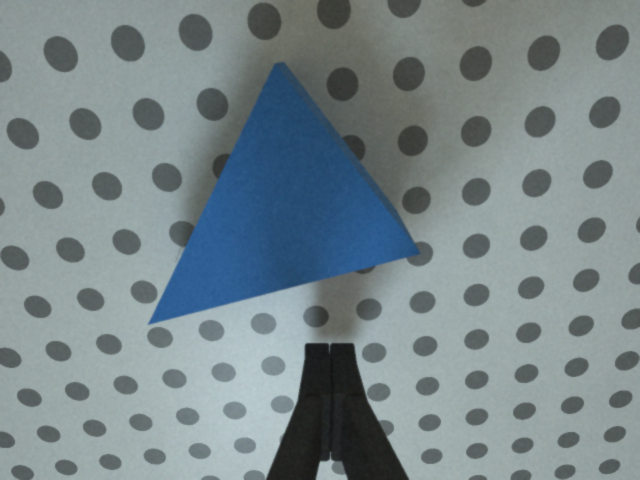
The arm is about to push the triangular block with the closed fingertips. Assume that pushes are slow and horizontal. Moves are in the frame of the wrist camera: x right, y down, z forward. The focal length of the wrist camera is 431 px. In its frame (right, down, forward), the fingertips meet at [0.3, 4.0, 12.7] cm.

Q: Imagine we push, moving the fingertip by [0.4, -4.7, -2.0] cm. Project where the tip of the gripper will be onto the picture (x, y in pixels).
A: [345, 212]

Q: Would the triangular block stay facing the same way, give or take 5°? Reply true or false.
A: false
